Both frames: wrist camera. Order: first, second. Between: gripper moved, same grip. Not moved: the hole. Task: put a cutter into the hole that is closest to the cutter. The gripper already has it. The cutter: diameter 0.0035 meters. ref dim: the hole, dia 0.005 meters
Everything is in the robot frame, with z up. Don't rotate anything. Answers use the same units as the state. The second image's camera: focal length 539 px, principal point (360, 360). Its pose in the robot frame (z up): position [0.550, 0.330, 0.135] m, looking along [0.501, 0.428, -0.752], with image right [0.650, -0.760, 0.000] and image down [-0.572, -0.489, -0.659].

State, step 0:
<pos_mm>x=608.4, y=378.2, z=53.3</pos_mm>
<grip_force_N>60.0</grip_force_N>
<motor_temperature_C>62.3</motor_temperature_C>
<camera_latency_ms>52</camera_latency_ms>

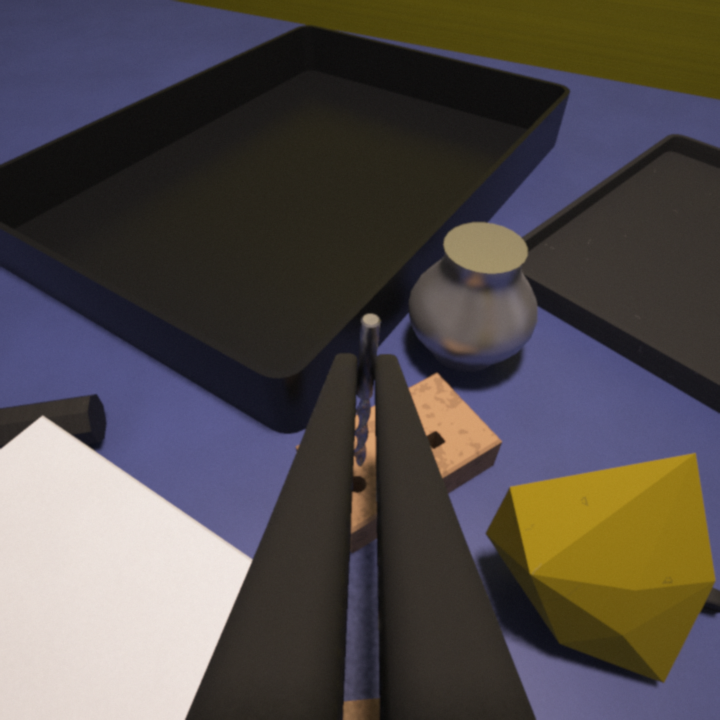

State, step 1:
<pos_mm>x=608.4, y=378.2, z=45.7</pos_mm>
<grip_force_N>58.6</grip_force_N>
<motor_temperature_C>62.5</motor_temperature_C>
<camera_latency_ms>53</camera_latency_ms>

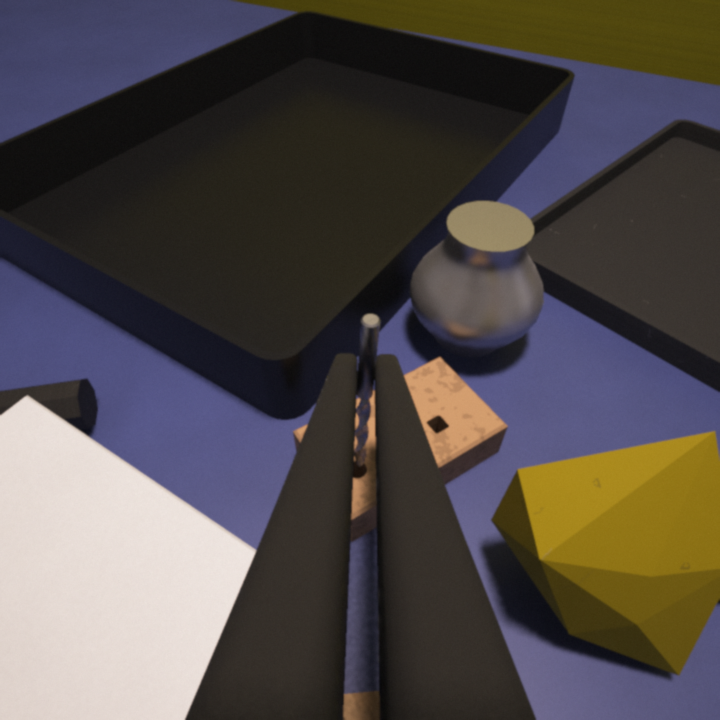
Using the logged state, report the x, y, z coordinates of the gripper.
x=608.4, y=378.2, z=45.7
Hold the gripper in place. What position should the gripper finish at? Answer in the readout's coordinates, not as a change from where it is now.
x=608.4, y=378.2, z=45.7
